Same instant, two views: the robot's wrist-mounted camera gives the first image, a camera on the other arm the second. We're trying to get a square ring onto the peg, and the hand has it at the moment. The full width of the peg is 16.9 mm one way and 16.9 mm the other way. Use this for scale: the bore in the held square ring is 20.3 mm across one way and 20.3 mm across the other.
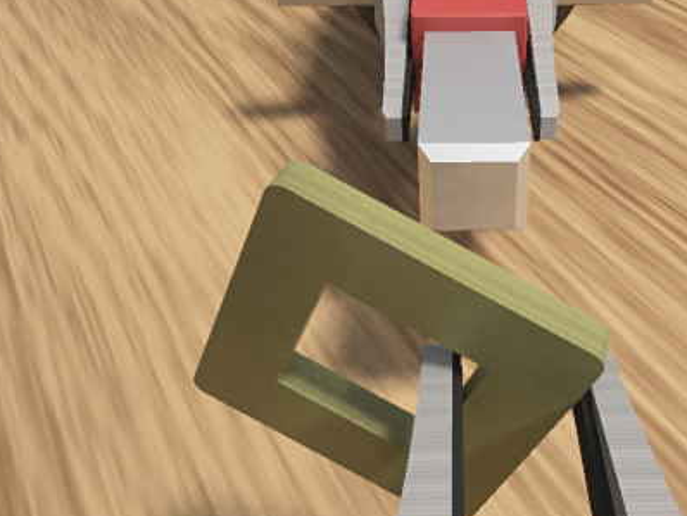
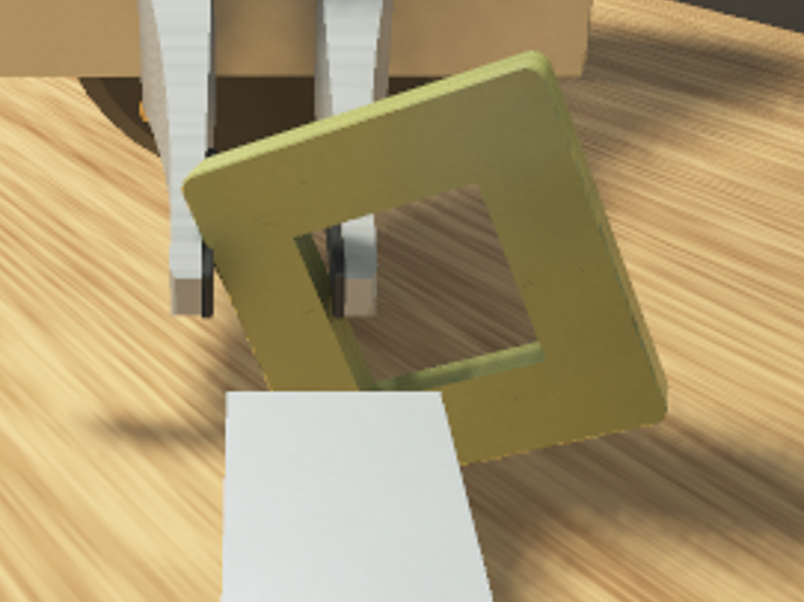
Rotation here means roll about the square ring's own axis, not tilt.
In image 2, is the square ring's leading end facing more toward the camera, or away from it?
toward
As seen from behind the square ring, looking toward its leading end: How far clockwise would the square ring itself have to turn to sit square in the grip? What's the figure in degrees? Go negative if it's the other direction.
-24
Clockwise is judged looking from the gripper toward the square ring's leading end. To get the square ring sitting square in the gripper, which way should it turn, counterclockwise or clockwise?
counterclockwise
